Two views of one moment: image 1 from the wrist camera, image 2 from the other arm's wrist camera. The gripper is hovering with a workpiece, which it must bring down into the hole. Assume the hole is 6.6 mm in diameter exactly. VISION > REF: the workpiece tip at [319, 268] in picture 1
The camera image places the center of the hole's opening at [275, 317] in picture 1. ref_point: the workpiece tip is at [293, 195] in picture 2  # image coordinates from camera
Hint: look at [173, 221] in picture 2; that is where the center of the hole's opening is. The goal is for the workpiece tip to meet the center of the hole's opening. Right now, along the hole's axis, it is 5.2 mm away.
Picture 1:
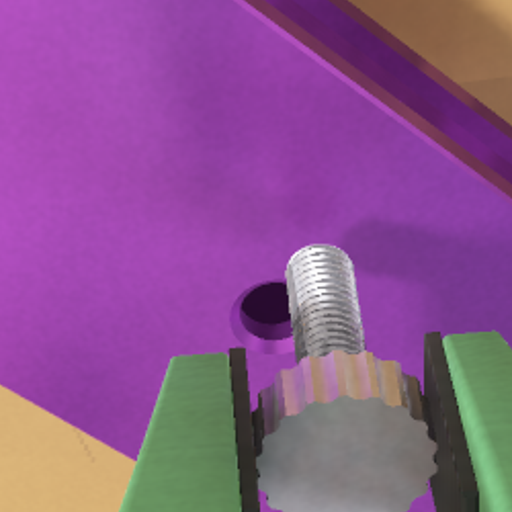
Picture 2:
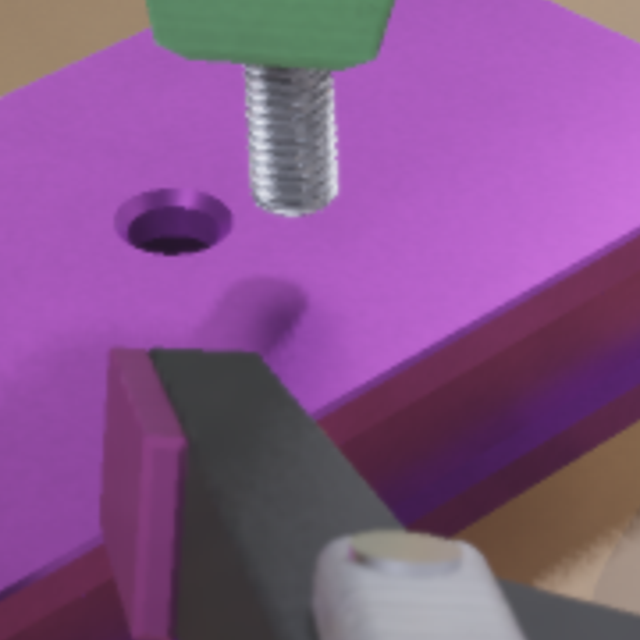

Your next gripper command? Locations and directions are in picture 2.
Swing the workpiece's tail end 2° right, pivoting on its tip. Move the workpiece 8 mm left and 5 mm to the far side. Then slide it straight in.

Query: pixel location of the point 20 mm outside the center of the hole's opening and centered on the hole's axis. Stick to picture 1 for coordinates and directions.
[291, 456]

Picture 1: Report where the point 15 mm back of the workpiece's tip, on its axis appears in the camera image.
[334, 379]

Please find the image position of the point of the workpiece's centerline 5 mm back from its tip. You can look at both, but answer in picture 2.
[291, 133]

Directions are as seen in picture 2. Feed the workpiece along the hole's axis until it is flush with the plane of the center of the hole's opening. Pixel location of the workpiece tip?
[293, 258]

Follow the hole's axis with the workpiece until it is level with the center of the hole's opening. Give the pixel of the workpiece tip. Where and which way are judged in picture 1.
[314, 235]

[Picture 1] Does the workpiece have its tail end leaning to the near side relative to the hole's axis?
no

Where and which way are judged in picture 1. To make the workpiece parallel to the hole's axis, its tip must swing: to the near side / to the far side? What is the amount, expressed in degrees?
far side, 2°

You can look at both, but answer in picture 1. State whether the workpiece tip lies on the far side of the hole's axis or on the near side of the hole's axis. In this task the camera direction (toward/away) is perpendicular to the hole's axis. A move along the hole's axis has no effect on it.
near side

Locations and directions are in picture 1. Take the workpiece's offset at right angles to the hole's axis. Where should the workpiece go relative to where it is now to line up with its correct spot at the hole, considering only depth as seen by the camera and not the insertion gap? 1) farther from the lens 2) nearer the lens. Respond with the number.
1
